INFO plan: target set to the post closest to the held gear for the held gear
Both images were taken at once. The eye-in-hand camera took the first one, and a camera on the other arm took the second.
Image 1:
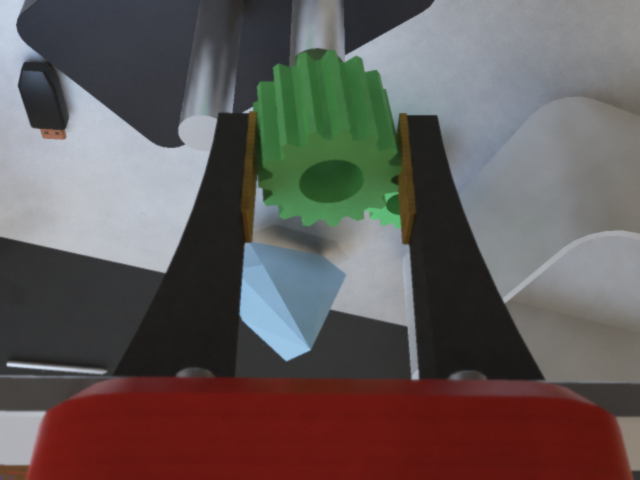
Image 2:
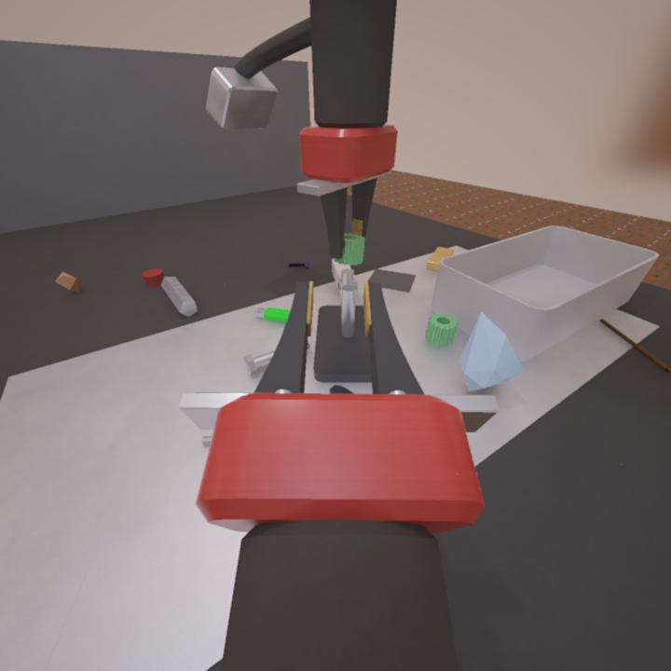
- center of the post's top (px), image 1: [317, 70]
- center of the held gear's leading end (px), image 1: [320, 103]
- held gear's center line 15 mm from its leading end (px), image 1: [327, 156]
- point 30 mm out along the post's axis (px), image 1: [316, 174]
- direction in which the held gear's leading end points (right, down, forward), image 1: [-0.10, -0.80, 0.59]
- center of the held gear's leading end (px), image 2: [347, 260]
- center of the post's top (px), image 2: [347, 271]
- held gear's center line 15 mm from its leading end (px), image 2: [349, 244]
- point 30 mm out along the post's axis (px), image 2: [348, 240]
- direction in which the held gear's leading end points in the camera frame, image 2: [-0.06, 0.84, 0.54]
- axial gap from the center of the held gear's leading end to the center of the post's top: 11 mm
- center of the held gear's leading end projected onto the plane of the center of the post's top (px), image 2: [347, 270]
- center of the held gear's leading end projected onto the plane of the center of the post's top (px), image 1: [320, 69]
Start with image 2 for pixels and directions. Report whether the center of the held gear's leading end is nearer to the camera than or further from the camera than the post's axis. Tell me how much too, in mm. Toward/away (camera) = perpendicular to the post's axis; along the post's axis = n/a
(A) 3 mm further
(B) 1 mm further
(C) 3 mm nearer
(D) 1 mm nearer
B
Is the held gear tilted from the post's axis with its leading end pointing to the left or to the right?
left
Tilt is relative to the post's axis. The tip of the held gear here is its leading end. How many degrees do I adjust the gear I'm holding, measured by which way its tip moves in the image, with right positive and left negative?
3°
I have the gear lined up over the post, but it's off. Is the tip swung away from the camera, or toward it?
Toward the camera.
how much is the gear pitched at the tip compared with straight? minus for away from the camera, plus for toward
+5°
